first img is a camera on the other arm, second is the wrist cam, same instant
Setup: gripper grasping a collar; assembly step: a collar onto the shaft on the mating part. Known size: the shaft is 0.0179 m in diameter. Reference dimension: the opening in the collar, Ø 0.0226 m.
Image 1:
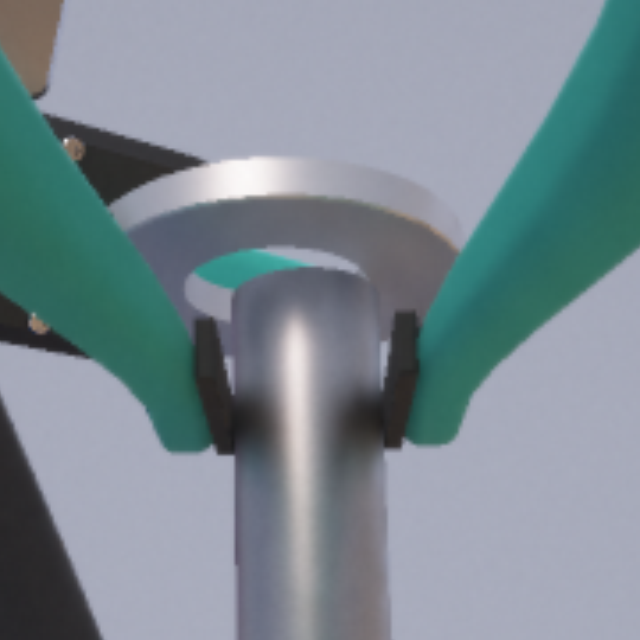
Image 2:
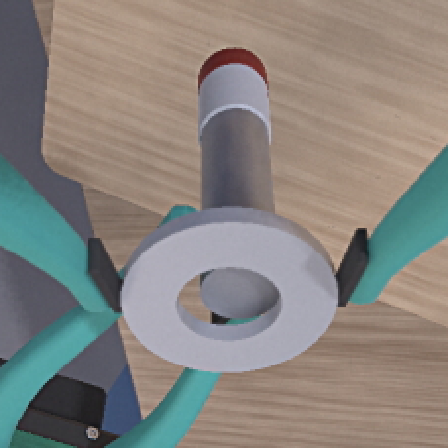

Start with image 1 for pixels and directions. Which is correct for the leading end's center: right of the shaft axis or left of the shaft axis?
Left

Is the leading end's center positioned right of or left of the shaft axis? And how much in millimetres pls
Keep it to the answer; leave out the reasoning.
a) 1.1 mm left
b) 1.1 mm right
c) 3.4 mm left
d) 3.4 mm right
c
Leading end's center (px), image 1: [276, 289]
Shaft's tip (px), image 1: [304, 299]
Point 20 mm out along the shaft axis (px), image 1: [300, 149]
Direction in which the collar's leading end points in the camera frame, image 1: [0.02, 0.98, -0.21]
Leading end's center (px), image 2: [228, 290]
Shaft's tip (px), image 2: [240, 292]
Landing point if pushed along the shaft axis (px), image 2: [228, 285]
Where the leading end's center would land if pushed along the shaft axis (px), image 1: [276, 301]
